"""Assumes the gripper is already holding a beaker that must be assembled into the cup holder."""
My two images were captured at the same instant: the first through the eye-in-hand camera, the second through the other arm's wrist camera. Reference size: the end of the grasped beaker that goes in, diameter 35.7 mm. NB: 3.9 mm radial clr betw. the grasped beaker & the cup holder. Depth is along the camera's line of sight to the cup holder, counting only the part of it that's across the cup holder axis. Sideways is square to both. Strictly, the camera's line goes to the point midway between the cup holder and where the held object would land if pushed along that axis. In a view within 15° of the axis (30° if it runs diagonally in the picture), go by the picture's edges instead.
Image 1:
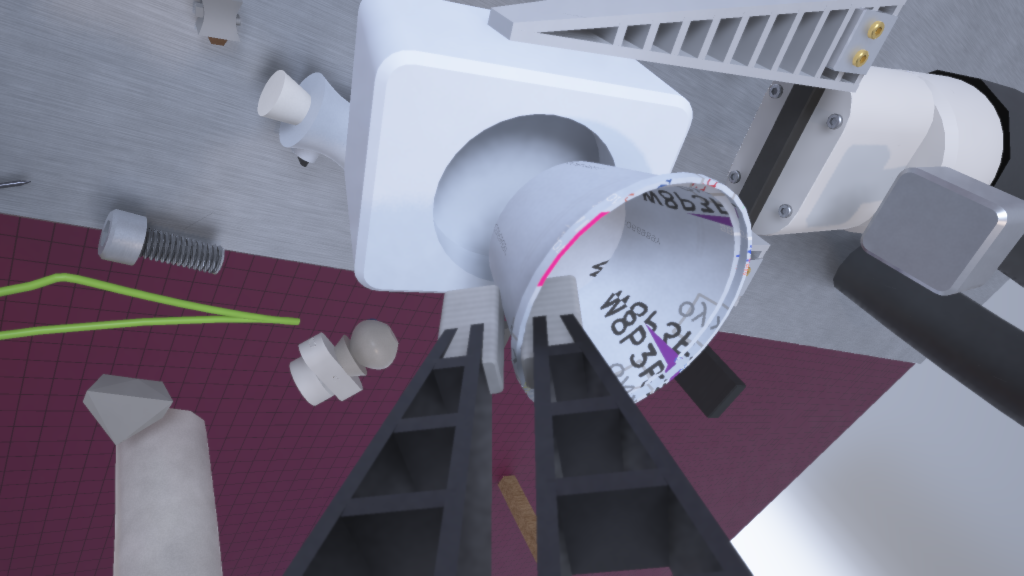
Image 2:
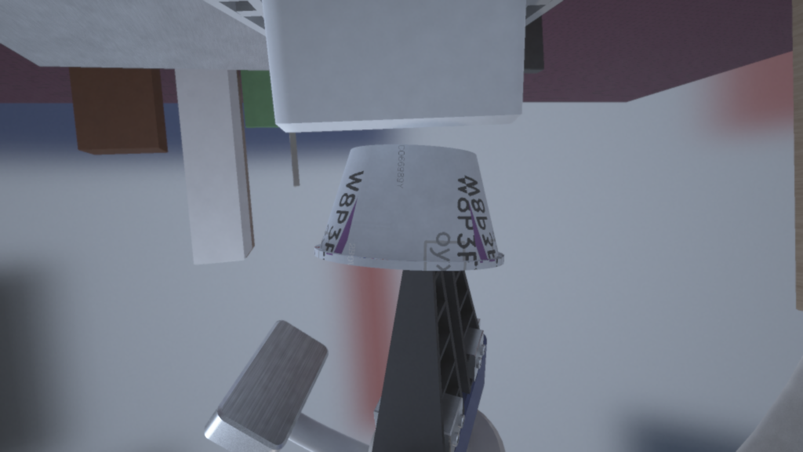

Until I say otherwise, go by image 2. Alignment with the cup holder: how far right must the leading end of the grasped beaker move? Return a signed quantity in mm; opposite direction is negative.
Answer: -2.7

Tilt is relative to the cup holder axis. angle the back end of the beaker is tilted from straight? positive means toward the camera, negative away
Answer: +12°

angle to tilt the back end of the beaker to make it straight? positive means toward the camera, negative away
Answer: -12°

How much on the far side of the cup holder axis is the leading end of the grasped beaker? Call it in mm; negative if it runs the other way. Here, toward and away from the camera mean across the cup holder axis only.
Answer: -6.0

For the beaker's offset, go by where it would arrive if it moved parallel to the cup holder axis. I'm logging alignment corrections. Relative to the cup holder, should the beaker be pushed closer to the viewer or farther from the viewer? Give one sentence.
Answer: It should be pushed farther from the viewer.
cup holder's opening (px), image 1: [528, 206]
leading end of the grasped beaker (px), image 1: [560, 236]
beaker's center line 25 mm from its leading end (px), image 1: [627, 297]
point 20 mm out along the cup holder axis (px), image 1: [555, 255]
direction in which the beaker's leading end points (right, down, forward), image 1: [-0.47, -0.53, 0.71]
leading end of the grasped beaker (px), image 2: [413, 153]
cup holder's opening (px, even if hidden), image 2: [403, 124]
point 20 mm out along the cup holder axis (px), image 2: [405, 191]
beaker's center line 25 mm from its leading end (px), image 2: [409, 240]
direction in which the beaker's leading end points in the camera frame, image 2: [0.04, -1.00, -0.05]
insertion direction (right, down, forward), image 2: [-0.04, -0.97, -0.26]
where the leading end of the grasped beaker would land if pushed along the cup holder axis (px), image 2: [412, 124]
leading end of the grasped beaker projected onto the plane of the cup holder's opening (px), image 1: [549, 218]

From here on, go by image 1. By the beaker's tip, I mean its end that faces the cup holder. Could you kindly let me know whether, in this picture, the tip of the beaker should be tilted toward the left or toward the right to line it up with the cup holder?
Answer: The tip should be tilted toward the right.

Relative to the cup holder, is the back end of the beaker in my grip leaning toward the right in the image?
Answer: Yes

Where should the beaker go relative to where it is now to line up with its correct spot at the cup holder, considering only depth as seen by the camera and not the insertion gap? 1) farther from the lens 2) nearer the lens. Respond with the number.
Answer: 2

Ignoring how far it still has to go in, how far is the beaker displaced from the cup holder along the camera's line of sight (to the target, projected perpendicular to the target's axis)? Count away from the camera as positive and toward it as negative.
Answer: +5.9 mm
